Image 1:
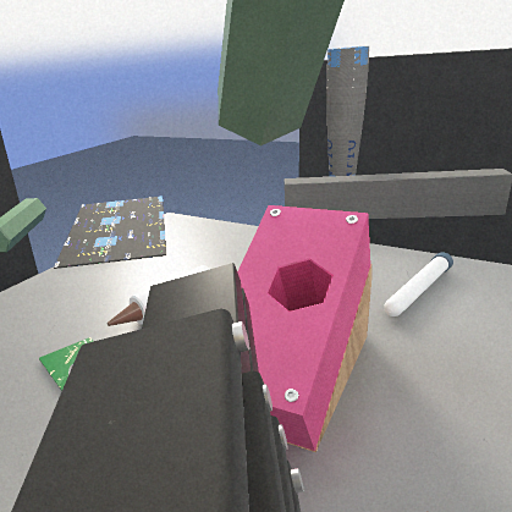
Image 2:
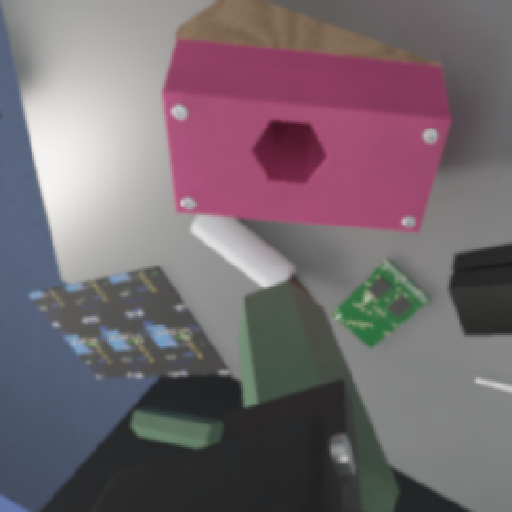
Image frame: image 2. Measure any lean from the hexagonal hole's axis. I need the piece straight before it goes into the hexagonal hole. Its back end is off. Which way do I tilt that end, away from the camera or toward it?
Away from the camera.
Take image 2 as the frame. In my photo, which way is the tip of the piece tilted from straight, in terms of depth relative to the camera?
Away from the camera
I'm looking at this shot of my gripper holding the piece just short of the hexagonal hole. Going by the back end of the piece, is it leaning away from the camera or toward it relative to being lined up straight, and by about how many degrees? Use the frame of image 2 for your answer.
Toward the camera, 25°
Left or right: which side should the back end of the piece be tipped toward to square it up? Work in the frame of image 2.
Left
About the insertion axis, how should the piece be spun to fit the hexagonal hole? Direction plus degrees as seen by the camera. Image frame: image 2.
CW 23°
